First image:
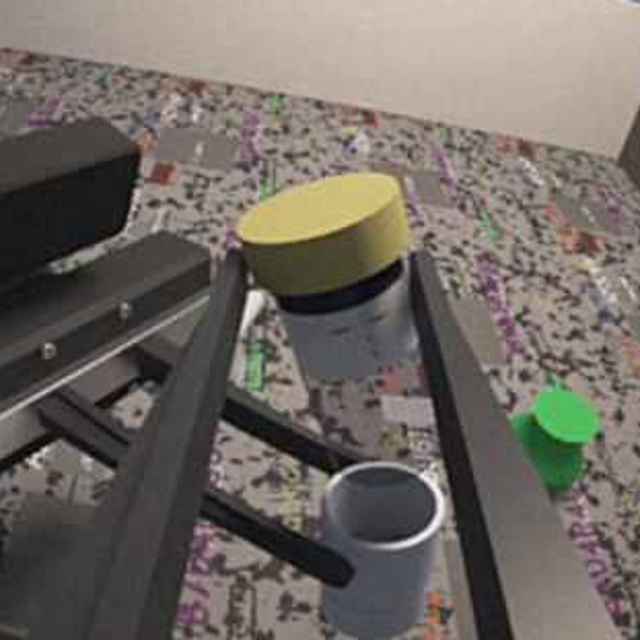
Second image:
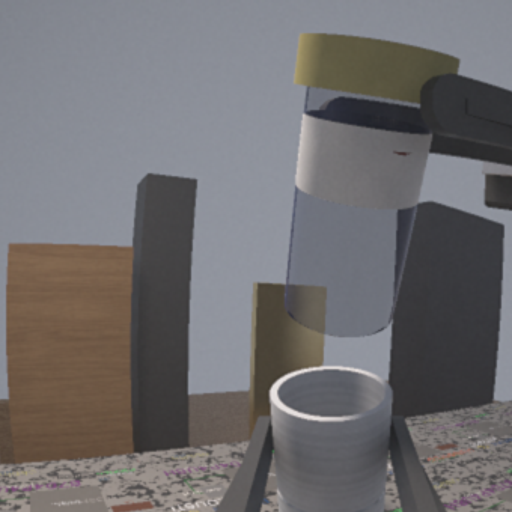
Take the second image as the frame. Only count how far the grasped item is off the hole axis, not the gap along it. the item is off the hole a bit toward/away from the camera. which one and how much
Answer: away, 1.3 mm
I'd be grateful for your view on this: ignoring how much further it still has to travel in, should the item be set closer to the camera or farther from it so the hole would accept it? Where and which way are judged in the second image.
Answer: closer
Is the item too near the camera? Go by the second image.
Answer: No
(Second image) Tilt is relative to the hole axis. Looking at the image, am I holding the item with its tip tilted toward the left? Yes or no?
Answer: Yes
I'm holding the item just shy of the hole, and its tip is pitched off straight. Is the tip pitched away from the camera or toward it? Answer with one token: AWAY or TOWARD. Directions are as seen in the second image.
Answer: AWAY
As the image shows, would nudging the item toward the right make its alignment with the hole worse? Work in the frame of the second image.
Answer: Yes
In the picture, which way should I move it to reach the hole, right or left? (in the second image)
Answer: left
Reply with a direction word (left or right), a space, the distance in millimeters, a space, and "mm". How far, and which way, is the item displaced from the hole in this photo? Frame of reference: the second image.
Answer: right 1.7 mm
